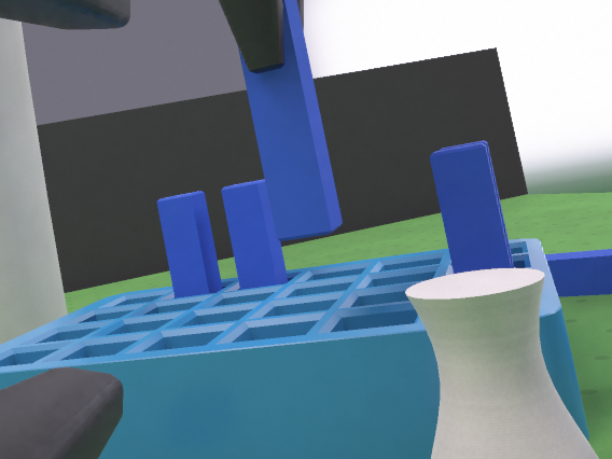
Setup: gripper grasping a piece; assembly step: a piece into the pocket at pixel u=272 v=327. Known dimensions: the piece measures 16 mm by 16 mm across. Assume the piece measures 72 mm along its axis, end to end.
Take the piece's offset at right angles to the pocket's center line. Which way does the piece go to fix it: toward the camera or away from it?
Away from the camera, 4.7 mm.

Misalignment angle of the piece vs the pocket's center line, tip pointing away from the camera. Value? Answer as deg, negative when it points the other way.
1

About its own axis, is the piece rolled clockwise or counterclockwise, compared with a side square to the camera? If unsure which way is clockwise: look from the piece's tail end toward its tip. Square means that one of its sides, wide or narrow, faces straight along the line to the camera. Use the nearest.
Clockwise
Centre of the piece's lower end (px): [311, 233]
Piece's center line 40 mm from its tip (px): [283, 99]
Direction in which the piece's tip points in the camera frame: [0.19, 0.98, -0.04]
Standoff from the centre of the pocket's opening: 2.56 cm
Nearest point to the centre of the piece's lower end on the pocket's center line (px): [256, 242]
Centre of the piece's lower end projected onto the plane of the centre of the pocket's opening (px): [328, 321]
